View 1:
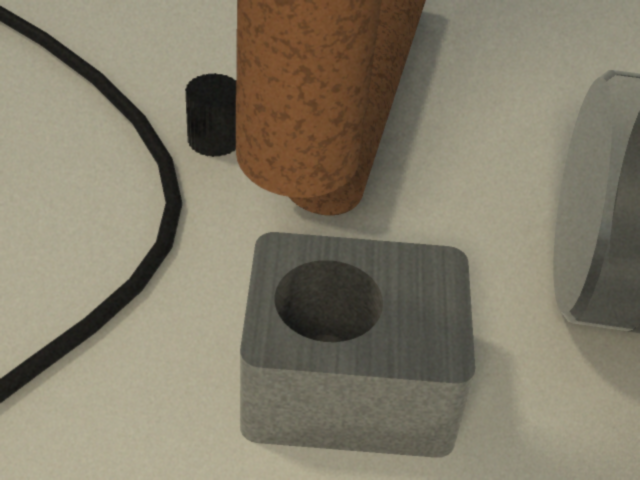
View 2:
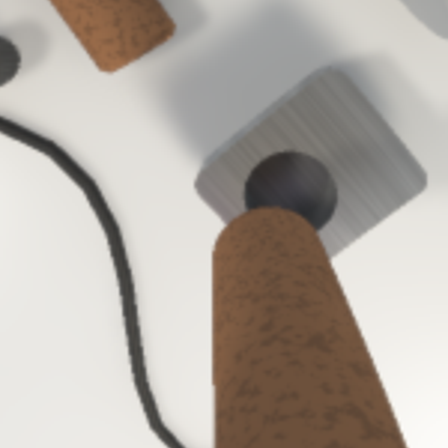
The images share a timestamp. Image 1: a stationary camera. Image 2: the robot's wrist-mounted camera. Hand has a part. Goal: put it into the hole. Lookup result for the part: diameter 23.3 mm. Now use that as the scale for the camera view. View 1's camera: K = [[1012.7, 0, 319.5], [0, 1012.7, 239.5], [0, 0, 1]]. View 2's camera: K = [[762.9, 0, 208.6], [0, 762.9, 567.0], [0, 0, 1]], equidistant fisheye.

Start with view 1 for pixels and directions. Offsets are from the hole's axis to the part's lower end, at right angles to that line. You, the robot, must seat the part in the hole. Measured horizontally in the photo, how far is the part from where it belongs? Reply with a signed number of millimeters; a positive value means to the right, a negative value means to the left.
-9 mm
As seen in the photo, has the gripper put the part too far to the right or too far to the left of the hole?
It has put it too far to the left.
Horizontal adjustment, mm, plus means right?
9 mm
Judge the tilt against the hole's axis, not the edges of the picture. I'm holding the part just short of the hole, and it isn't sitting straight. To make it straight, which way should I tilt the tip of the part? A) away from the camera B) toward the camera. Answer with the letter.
B
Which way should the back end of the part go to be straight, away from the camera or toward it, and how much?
Away from the camera, 4 degrees.
